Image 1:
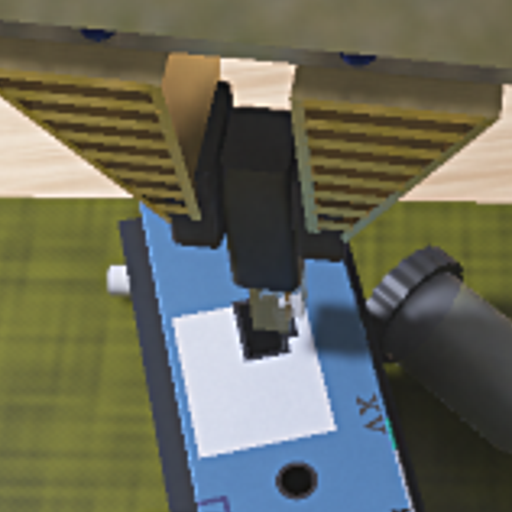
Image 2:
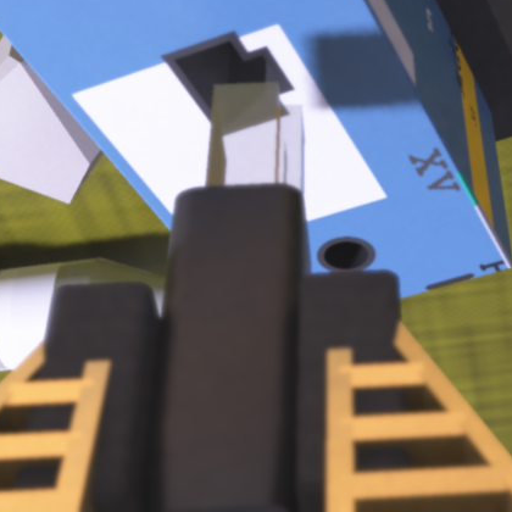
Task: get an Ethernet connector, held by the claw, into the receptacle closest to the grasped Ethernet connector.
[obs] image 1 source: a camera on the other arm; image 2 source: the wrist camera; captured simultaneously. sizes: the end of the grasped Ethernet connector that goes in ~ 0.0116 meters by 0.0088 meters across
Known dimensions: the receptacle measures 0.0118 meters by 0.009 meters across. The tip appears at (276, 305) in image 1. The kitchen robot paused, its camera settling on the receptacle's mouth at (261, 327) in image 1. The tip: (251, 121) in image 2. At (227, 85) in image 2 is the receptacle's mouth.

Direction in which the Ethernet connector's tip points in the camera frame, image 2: [-0.05, -0.68, 0.73]
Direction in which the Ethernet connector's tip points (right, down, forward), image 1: [0.02, 0.49, 0.87]
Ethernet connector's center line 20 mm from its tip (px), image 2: (243, 272)

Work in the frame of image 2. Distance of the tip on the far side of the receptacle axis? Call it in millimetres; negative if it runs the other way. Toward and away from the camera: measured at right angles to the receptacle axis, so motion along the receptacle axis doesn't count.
-1.5

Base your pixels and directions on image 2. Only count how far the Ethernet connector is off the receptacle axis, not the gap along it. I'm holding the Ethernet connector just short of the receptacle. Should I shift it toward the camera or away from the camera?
I should shift it away from the camera.
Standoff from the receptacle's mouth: 6.7 mm
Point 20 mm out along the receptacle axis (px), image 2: (215, 225)
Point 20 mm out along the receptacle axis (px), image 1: (253, 266)
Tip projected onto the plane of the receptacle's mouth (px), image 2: (254, 77)
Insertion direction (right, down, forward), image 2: [-0.05, -0.68, 0.73]
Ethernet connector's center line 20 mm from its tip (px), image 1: (269, 240)

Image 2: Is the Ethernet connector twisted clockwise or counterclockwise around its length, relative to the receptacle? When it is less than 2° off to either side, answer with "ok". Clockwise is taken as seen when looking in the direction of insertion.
Clockwise

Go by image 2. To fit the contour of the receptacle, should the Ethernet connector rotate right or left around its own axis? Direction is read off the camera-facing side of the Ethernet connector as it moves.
Left
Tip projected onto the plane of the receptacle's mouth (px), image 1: (278, 324)

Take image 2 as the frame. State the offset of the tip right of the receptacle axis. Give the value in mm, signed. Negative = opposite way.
2.9

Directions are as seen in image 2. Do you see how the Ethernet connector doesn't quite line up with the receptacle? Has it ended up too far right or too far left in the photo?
It's ended up too far right.

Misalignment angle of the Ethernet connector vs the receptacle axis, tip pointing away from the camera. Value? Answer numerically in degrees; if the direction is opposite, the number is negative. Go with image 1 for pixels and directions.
0.0

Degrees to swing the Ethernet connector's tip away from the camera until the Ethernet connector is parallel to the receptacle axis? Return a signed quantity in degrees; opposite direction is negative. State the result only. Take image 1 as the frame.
0.0
